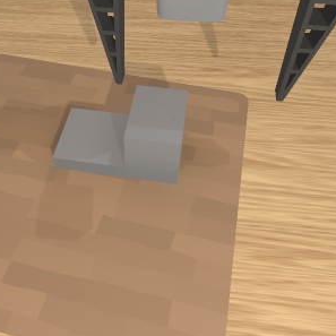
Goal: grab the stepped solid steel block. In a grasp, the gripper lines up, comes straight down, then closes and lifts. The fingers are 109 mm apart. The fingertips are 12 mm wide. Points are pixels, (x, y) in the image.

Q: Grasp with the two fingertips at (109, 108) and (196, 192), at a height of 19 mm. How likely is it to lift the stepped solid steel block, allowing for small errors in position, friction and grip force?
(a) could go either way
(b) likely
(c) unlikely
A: a
